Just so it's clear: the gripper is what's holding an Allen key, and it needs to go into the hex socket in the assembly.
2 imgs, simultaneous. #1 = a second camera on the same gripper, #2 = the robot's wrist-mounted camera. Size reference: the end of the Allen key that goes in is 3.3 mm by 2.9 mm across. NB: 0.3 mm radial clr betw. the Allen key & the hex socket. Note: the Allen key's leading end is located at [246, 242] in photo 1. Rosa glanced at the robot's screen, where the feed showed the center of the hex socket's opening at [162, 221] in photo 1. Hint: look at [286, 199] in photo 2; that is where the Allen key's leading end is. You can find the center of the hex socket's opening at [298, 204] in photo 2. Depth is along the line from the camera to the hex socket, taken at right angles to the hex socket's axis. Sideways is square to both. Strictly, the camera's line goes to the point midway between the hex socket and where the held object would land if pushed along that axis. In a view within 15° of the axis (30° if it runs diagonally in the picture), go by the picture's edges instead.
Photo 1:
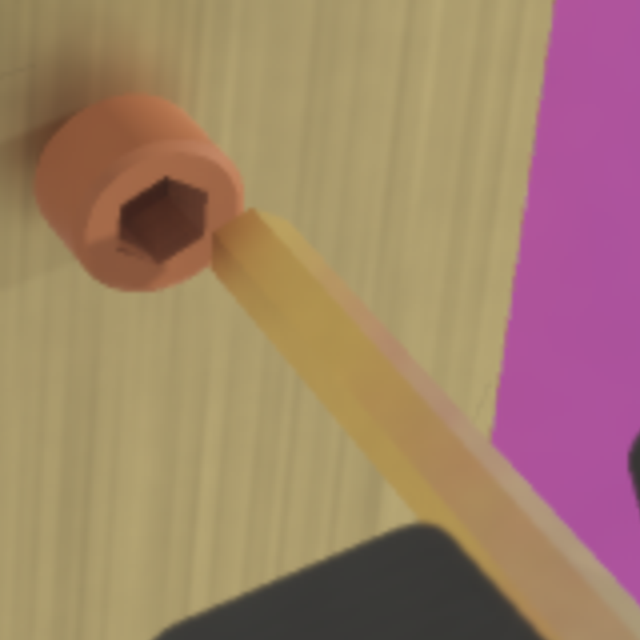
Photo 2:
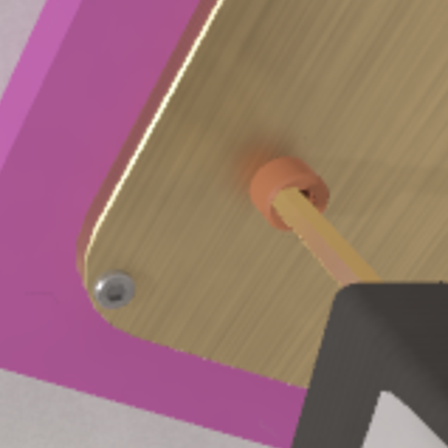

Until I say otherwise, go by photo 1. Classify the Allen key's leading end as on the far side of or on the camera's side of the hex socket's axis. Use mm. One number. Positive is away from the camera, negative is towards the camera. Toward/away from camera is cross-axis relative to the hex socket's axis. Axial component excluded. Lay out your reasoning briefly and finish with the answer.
Photo 1: tip at [246, 242], hex socket at [162, 221]
Photo 2: tip at [286, 199], hex socket at [298, 204]
Let g be the gap along the axis, d the offset away from photo 1's camera, and s the offset to the right in photo 1
s ≈ 1.8 mm
In photo 1 it looks 2.7 mm out along the axis: 0.56 g + 0.83 d - 0.01 s = 2.7
In photo 2 it looks -1.2 mm out along the axis: 0.58 g - 0.71 d - 0.4 s = -1.2
Solving: g = 1.7 mm, d = 2.1 mm
Answer: 2.1
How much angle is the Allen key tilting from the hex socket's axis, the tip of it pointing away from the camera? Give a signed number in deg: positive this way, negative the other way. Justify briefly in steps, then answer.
If it were straight, the Allen key would be seen about 35° from end-on
It's seen about 34° from end-on
Its rear end leans 35 - 34 = 1° towards the camera, so its tip points away from the camera
Answer: 1
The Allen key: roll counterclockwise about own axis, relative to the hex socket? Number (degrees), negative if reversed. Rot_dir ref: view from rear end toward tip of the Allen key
0
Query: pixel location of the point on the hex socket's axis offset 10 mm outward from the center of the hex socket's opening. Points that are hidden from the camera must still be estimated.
[263, 335]
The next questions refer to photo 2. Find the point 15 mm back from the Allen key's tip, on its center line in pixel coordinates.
[350, 272]
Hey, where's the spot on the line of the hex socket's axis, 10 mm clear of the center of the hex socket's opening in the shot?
[338, 248]
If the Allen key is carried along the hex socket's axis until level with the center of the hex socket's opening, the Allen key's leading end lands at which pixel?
[280, 192]
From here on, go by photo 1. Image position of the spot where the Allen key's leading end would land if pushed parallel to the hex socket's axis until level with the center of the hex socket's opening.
[229, 223]
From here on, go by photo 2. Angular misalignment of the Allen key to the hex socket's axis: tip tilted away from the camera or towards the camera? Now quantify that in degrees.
Towards, 2°
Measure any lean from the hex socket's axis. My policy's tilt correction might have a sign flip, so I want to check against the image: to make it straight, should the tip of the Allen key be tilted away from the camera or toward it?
The tip should be tilted away from the camera.
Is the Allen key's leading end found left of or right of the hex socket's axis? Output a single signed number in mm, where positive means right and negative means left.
-0.6
